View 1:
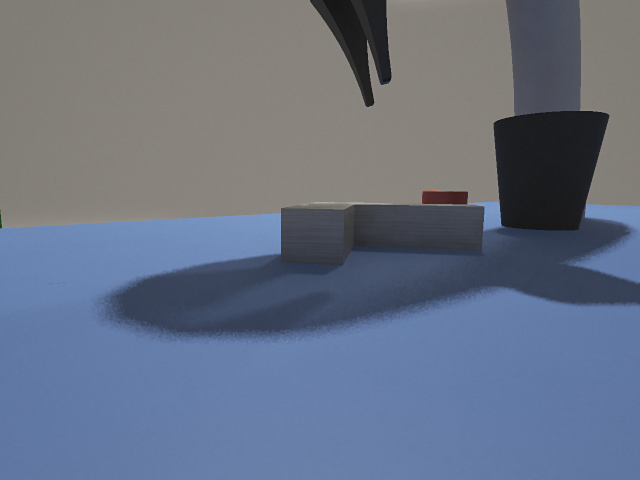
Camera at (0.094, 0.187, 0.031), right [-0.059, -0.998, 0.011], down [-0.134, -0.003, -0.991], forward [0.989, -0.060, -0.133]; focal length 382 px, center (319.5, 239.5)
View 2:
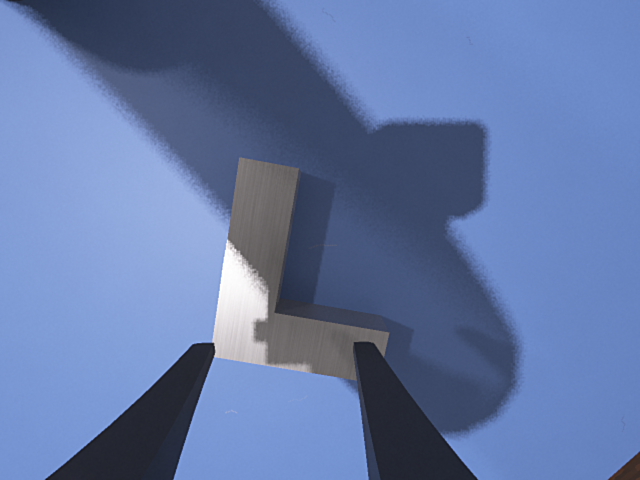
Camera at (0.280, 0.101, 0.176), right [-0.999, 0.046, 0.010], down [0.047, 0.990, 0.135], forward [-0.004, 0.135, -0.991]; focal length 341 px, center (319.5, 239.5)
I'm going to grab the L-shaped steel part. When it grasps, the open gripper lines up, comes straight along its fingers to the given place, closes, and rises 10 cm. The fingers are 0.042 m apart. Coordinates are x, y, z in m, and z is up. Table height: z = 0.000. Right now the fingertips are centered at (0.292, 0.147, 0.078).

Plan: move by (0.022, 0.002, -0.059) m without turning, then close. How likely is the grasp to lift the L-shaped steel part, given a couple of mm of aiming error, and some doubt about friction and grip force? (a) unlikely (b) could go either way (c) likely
b

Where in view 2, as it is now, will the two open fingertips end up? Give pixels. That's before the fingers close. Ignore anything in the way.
(205, 297) and (294, 297)

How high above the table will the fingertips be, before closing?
0.019 m
